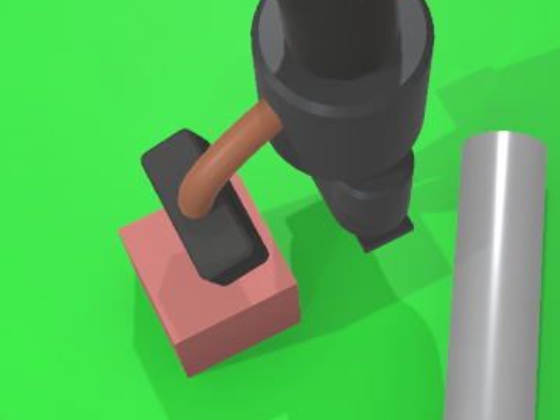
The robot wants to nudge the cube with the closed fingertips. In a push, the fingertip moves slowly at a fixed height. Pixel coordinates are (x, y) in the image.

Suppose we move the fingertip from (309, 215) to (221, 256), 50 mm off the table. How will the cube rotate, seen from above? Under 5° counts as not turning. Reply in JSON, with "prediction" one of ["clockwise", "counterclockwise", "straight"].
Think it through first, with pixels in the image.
In the image, it goes mostly left.
The center of mass is at (212, 277). Projected to the push's height, it's at (208, 262).
The push's line passes through the center of mass.
Pushing left, through the center of mass, slides it with almost no turn.
Answer: {"prediction": "straight"}
